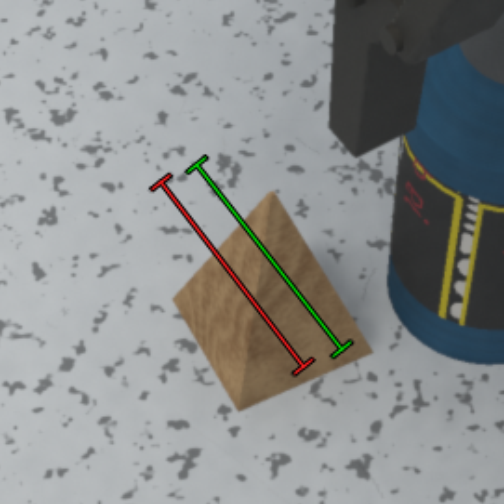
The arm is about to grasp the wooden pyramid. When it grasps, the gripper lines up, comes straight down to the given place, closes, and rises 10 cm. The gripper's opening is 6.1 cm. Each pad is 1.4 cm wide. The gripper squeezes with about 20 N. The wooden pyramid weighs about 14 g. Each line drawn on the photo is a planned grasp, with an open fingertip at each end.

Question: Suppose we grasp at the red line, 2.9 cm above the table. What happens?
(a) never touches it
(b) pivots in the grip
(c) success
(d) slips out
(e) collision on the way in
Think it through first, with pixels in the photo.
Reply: Open fingertips: (161, 182) and (303, 366)
Way in: clear.
The fingers overlap it by 1.3 cm from their tips.
Width at the pads: 1.5 cm
Once gripped, the pads press on it about 20° from head-on.
Weight: about 14 g
Center of mass: (271, 294), 0.6 cm horizontally from the middle of where it's gripped
The pads can hold that.
Answer: c
